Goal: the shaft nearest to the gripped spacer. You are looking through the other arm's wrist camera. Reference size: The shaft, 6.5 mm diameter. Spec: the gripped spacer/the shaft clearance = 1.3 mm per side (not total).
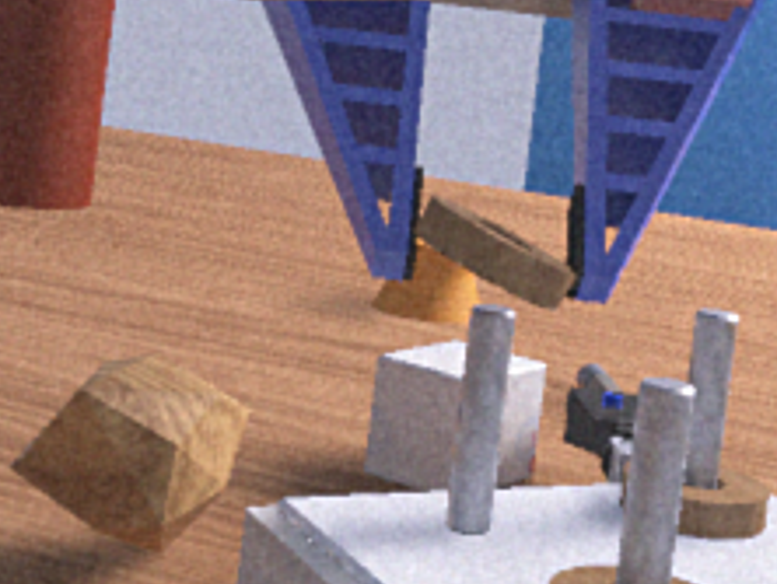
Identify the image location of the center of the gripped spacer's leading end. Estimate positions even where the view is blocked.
(484, 270)

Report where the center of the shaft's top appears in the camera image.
(493, 308)

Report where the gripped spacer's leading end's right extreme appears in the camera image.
(556, 310)

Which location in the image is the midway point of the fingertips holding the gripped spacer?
(492, 277)

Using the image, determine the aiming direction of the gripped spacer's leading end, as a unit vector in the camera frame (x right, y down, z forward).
[-0.48, 0.88, 0.02]

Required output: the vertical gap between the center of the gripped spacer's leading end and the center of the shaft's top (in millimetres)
6.5 mm

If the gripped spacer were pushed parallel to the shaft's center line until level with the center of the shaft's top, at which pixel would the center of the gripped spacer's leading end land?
(478, 317)

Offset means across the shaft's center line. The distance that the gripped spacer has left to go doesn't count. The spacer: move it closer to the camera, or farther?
Farther

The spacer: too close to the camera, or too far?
Too close

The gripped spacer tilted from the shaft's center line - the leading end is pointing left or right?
Left

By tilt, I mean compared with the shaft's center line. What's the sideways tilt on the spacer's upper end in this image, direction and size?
Right, 22°
